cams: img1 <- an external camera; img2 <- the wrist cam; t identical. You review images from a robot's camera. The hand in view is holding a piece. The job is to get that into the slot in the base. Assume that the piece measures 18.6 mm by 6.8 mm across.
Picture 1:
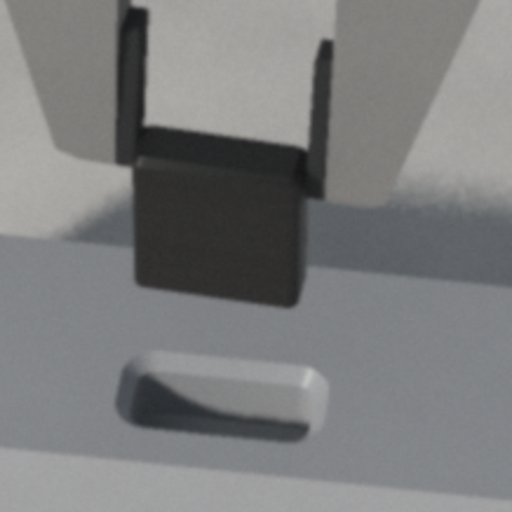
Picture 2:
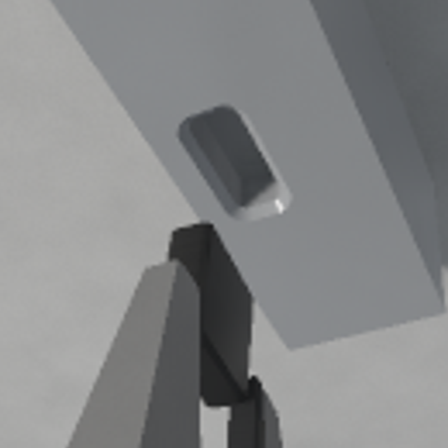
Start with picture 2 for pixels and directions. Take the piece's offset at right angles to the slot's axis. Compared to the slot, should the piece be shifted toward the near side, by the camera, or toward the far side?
Toward the near side, 1 mm.
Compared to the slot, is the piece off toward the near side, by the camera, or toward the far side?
Toward the far side, 1 mm.
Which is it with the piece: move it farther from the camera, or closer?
Move it closer to the camera, 1 mm.
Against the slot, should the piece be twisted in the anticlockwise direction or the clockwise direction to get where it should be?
anticlockwise
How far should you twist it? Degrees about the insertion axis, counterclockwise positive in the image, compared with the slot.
+4
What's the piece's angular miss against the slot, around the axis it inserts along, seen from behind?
4 degrees clockwise
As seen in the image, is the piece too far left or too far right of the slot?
Too far left
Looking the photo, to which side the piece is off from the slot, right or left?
Left
